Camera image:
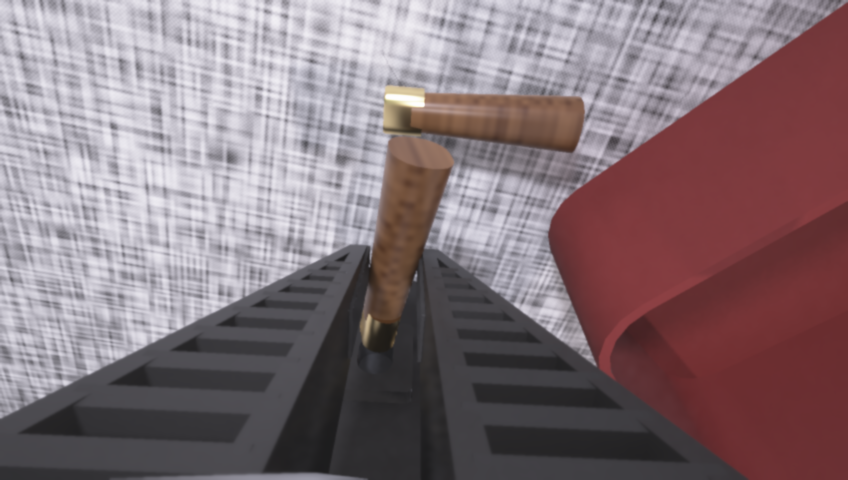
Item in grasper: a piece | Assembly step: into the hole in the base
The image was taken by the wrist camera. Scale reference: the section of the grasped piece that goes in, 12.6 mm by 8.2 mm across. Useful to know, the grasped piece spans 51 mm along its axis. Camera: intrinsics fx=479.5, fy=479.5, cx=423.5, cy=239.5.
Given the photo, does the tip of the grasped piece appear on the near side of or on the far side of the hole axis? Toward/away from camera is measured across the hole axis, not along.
Near side
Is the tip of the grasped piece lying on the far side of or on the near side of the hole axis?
Near side
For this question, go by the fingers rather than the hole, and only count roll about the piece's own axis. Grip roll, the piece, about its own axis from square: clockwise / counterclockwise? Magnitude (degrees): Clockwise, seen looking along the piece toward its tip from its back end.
Counterclockwise, 12°
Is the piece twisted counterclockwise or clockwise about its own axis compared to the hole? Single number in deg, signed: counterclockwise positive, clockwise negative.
+12
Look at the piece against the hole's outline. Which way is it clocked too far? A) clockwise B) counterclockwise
B
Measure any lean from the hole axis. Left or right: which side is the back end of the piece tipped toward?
Right
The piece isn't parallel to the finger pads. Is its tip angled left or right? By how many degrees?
Left, 9°
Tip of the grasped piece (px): (376, 335)
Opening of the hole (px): (375, 353)
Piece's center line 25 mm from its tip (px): (395, 256)
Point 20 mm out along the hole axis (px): (377, 296)
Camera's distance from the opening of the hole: 13.3 cm
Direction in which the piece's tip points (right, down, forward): [-0.23, 0.82, 0.52]
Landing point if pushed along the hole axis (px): (375, 358)
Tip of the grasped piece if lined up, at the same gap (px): (376, 330)
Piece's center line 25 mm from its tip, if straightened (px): (378, 254)
